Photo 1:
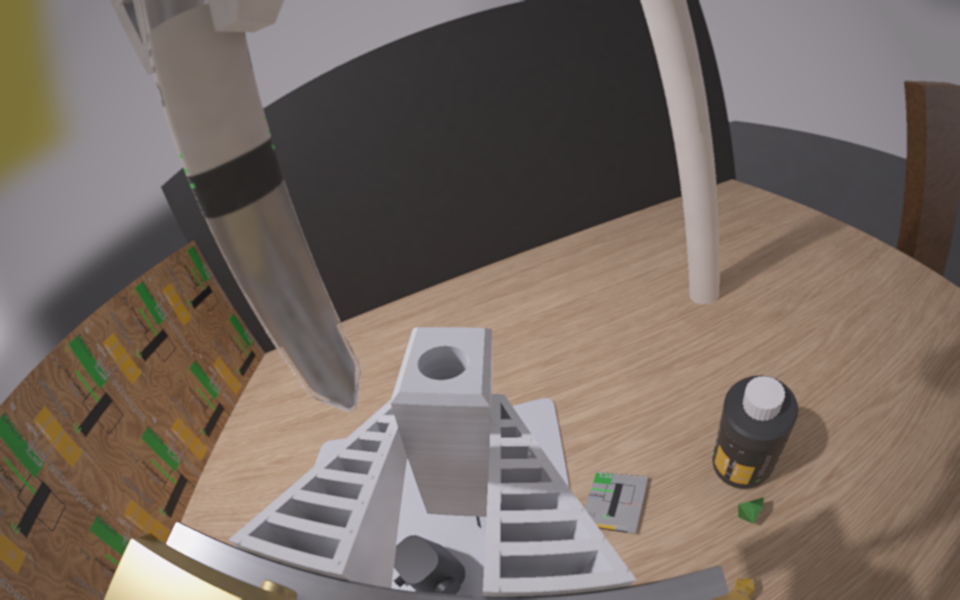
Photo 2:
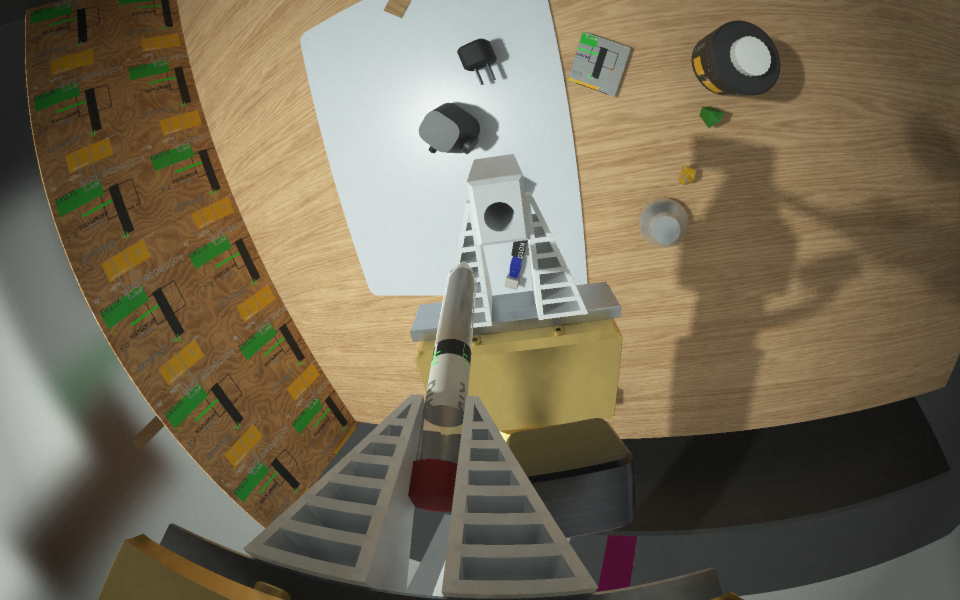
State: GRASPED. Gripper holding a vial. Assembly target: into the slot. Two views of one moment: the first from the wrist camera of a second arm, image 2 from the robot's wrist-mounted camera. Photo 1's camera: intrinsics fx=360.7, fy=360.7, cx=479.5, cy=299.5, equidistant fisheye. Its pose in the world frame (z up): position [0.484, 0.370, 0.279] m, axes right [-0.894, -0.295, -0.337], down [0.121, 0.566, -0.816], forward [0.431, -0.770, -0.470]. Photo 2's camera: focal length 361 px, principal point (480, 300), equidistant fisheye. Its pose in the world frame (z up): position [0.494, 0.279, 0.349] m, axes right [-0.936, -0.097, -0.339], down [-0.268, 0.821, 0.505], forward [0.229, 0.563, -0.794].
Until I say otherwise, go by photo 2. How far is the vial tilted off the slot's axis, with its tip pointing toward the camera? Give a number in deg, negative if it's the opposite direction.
+10
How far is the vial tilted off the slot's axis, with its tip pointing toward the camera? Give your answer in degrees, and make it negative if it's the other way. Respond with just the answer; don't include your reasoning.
+10
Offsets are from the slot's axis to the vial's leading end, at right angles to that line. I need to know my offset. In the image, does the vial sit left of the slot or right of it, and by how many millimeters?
Left of it, 11 mm
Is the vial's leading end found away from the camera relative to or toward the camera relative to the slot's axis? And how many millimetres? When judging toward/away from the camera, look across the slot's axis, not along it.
Away, 18 mm
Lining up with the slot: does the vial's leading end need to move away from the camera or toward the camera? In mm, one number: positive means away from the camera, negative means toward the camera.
-18
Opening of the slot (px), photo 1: (443, 362)
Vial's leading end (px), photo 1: (351, 405)
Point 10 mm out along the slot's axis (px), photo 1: (438, 322)
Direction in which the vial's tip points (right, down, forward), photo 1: [0.08, 0.75, 0.66]
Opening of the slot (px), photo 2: (499, 216)
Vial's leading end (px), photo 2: (464, 264)
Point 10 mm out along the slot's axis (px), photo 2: (500, 226)
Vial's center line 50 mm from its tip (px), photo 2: (449, 377)
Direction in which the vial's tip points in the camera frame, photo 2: [0.04, -0.65, 0.76]
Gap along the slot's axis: 2 mm
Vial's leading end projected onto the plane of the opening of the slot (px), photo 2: (464, 261)
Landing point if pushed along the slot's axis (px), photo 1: (354, 413)
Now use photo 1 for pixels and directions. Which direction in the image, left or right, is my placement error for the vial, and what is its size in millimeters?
Left, 19 mm
